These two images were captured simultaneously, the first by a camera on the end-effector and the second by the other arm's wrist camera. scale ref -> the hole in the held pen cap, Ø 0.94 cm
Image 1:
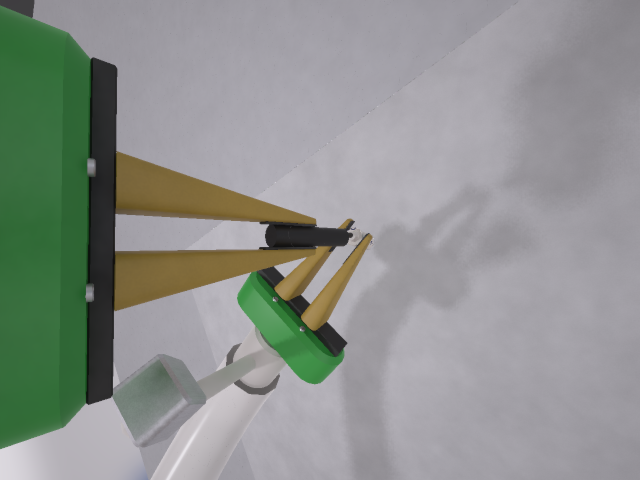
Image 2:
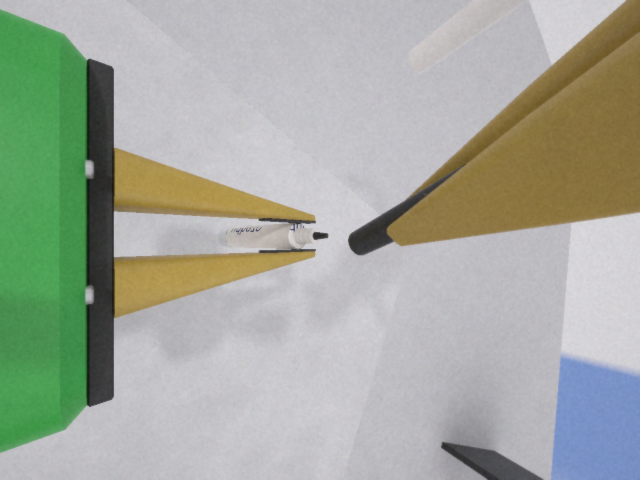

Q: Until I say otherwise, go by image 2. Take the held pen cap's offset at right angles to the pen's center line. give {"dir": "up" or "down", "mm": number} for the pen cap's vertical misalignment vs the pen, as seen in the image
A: {"dir": "down", "mm": 3.7}
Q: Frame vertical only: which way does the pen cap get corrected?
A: Toward the top
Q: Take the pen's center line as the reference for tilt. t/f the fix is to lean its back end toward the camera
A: false
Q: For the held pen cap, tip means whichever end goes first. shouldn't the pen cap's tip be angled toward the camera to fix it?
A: yes
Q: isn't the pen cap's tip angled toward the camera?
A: no
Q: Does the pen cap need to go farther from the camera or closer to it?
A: Farther from the camera, by 2.2 mm.
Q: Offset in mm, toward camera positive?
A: 2.2 mm
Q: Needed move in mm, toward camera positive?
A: -2.2 mm
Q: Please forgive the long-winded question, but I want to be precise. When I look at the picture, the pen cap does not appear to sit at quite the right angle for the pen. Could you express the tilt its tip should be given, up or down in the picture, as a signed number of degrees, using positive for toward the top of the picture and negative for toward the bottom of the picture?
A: +19°
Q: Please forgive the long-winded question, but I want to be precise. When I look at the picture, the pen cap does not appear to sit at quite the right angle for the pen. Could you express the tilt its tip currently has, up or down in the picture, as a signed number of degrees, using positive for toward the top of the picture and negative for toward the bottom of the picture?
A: -19°
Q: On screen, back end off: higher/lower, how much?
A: Higher, 19°
